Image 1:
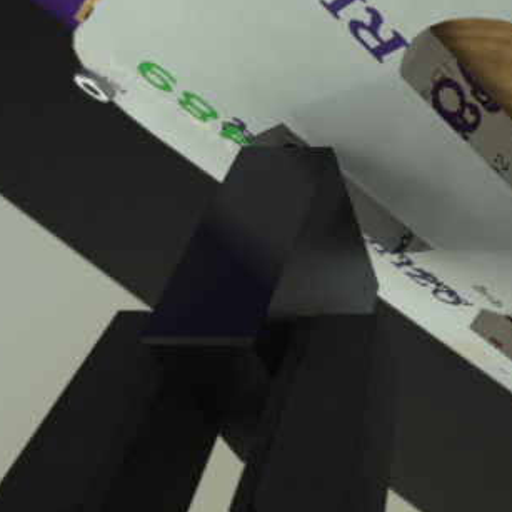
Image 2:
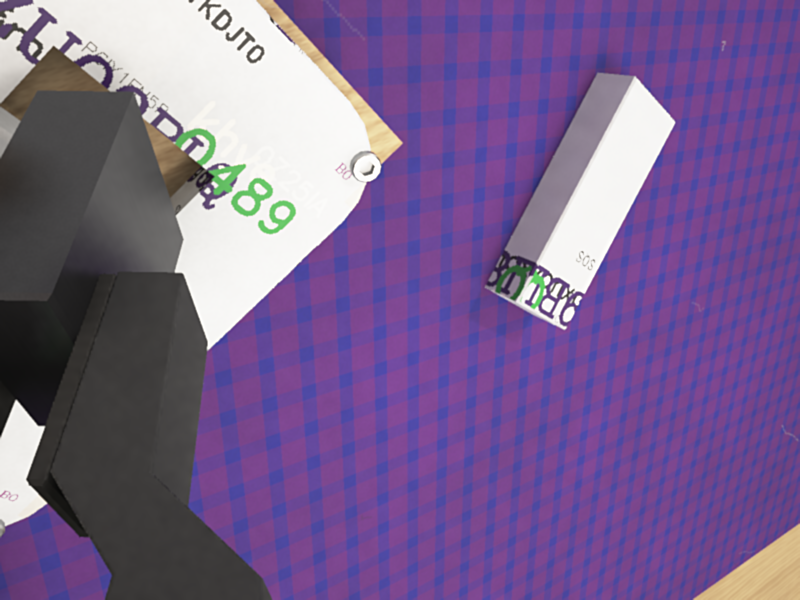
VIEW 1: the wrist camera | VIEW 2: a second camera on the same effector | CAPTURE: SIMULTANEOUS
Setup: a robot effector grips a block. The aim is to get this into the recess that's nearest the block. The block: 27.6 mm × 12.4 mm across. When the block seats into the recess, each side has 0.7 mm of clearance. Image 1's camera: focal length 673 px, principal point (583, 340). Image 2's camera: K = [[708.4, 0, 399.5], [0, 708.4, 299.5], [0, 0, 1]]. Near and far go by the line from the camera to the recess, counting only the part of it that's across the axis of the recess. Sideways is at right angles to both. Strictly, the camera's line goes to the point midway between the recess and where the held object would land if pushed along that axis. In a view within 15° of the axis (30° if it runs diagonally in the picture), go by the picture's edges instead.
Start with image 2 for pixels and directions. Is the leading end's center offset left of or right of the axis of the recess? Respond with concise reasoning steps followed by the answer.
Leading end at (119, 170), recess at (110, 149)
Gap along the axis ≈ 5.6 mm
Pushed straight in, it lands at (117, 154)
Its miss has a component of 6.5 px right
Scale that way ≈ 7.15 px/mm
Offset = 6.5 / 7.15 = 0.9 mm
Answer: right
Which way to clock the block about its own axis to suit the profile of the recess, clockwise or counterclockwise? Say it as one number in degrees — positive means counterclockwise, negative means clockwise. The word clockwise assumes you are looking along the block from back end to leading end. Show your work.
Across its leading end, its midline runs from (80, 169) to (158, 170)
Matched to the recess, that would run from (95, 187) to (144, 152)
So it's rolled about 36° clockwise
Answer: 36
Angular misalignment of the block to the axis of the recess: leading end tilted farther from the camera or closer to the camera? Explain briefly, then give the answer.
Leading end at (119, 170)
30 mm back along its center line: (53, 340)
If it were straight, that would be at (134, 279)
The difference has a component of 66.6 px farther from the camera
At about 7.2 px/mm, that's 66.6 / 7.2 = 9.2 mm
Its back end leans asin(9.2 / 30) = 18° that way, so its leading end points closer to the camera
Answer: closer
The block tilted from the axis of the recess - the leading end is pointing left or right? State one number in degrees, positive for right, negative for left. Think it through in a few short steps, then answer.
Leading end at (119, 170)
30 mm back along its center line: (53, 340)
If it were straight, that would be at (134, 279)
The difference has a component of 90.9 px left
At about 9.44 px/mm, that's 90.9 / 9.44 = 9.6 mm
Its back end leans asin(9.6 / 30) = 19° that way, so its leading end points right
Answer: 19
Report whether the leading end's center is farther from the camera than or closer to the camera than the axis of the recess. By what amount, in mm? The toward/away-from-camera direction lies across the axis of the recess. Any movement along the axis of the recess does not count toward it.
farther, 0.9 mm
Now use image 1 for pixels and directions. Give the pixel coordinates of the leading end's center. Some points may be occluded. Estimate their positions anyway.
(318, 220)
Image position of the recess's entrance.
(343, 197)
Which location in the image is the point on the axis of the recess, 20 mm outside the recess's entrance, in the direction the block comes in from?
(275, 304)
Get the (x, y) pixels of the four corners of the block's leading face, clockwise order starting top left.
(248, 146), (330, 148), (376, 280), (308, 279)
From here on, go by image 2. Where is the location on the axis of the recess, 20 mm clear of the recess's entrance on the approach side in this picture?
(117, 210)
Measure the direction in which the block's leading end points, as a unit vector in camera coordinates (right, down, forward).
[0.01, -0.78, 0.62]
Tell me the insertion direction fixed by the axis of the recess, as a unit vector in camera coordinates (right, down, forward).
[-0.36, -0.55, 0.76]
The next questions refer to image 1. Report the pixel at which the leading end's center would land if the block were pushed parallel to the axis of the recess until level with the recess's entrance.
(337, 192)
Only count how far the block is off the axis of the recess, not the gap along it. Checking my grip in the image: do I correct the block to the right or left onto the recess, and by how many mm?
Right, 1.2 mm
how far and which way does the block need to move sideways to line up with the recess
1.2 mm right
